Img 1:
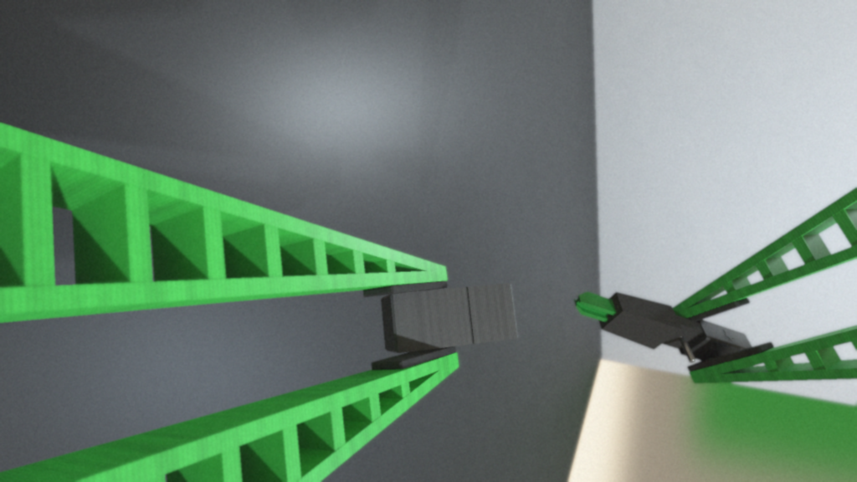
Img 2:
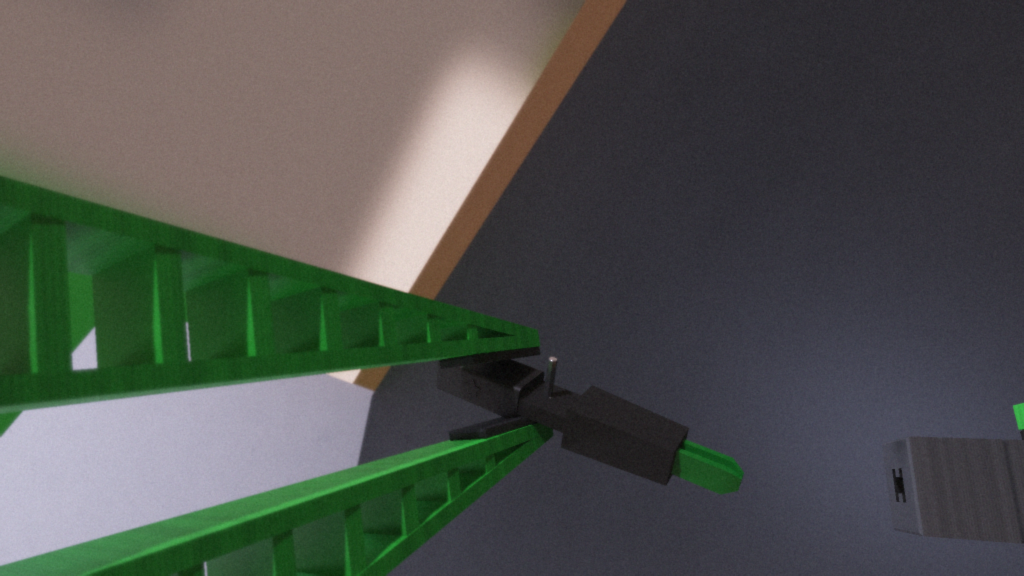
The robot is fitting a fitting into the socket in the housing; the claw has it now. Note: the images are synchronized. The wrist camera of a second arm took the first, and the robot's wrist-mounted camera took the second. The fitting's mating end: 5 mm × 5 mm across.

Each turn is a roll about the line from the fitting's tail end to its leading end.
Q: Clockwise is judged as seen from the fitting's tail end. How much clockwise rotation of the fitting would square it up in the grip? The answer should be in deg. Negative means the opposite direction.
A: -17
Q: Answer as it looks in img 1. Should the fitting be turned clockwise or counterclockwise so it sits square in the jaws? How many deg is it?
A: clockwise, 17°
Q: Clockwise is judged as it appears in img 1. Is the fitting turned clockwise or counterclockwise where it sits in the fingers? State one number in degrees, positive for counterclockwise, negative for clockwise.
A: 17
